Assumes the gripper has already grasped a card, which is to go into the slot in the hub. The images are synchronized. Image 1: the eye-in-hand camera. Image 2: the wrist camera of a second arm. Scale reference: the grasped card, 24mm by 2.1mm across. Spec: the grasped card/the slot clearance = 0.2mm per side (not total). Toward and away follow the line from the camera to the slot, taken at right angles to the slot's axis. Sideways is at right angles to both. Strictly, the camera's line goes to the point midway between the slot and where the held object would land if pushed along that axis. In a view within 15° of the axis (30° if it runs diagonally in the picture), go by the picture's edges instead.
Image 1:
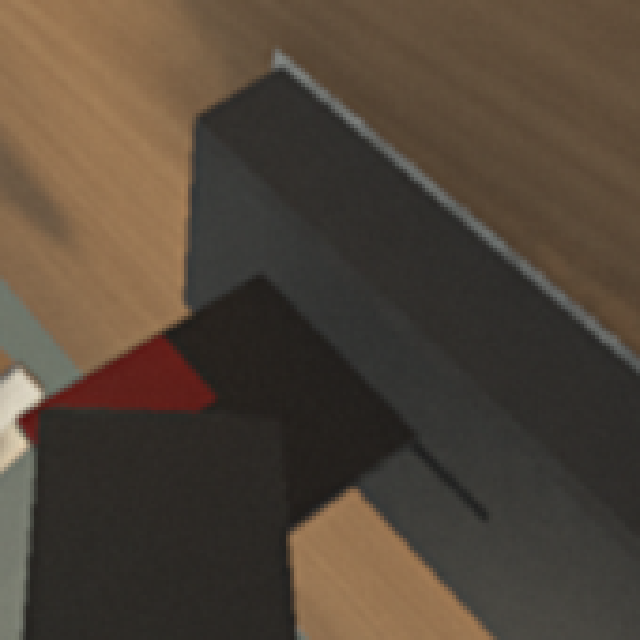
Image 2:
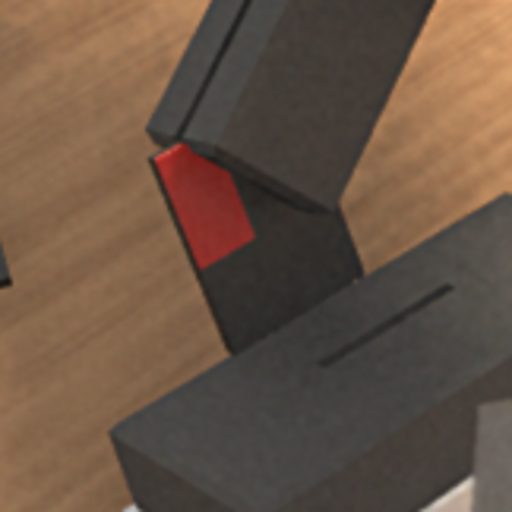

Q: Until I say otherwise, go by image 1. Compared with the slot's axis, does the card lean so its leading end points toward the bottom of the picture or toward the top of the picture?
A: Down
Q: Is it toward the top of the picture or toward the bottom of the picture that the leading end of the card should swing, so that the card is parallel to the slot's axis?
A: Up
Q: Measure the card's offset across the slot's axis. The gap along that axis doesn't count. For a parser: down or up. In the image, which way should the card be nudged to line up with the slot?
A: down
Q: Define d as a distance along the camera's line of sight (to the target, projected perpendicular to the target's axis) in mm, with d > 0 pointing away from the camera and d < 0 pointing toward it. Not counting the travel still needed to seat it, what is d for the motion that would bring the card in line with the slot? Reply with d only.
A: 7
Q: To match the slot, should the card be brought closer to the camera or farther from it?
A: Farther
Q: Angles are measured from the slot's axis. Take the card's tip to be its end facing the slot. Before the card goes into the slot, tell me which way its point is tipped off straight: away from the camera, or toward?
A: Away
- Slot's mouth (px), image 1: [403, 433]
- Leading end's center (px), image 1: [335, 354]
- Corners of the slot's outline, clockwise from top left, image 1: [327, 349], [491, 515], [485, 524], [324, 360]
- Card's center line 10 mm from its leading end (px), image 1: [263, 400]
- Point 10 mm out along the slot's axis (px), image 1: [336, 487]
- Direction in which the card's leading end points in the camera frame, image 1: [0.80, -0.38, 0.47]
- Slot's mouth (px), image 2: [387, 324]
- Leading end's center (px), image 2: [298, 313]
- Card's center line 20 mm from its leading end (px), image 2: [251, 194]
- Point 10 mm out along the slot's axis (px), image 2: [370, 266]
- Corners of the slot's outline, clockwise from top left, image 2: [315, 363], [446, 283], [456, 287], [325, 368]
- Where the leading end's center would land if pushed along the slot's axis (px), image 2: [305, 335]
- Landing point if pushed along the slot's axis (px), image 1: [361, 334]
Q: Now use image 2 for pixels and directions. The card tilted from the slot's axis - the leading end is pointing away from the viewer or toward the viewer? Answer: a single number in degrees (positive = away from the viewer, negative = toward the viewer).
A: -4
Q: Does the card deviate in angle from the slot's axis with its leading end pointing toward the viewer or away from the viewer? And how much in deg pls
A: Toward, 4°
